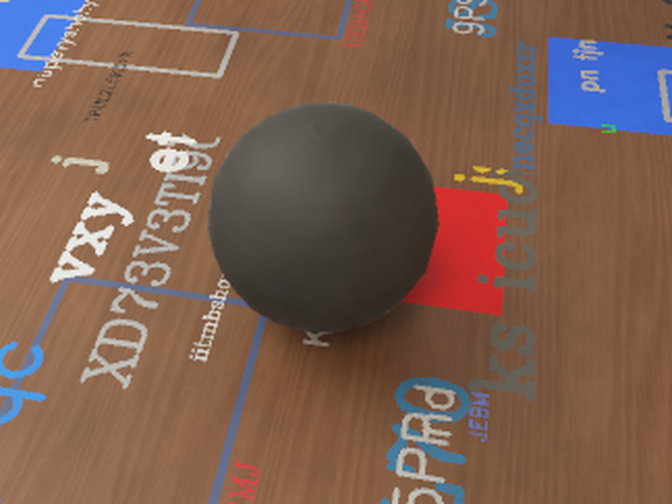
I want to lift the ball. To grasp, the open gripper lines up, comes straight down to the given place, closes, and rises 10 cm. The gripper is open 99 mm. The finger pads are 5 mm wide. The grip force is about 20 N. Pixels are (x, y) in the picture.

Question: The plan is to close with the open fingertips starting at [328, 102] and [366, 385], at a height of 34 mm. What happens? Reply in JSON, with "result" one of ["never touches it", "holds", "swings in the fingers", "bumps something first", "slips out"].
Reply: {"result": "holds"}
